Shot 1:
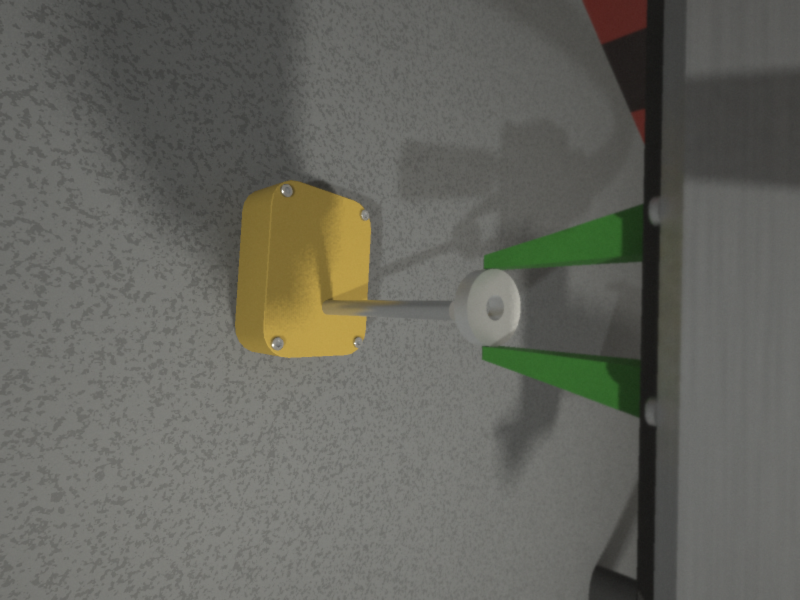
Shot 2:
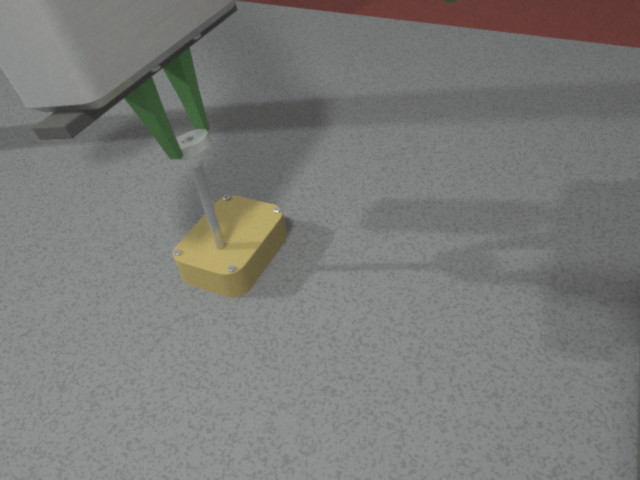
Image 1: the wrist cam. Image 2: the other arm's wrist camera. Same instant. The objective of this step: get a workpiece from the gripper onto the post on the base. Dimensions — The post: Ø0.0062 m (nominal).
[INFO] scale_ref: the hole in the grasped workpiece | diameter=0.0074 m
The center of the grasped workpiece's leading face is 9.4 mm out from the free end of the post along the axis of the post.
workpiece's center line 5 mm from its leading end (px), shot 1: (493, 307)
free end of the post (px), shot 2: (195, 164)
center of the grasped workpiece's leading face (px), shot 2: (192, 148)
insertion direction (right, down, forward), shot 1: [-0.76, -0.01, 0.65]
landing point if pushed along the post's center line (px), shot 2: (197, 163)
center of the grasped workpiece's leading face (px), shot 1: (480, 307)
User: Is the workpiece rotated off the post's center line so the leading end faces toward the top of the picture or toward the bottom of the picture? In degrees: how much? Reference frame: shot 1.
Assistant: 0°
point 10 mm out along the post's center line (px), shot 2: (191, 149)
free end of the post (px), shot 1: (454, 310)
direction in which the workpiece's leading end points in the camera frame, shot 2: [0.32, 0.76, 0.57]
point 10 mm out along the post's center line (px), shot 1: (482, 311)
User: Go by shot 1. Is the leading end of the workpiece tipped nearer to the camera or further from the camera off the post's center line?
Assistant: further
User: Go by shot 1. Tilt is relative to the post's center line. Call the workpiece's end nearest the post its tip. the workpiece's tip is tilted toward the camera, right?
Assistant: no
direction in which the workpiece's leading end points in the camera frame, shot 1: [-0.58, -0.01, 0.82]
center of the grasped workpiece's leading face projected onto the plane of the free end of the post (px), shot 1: (454, 306)
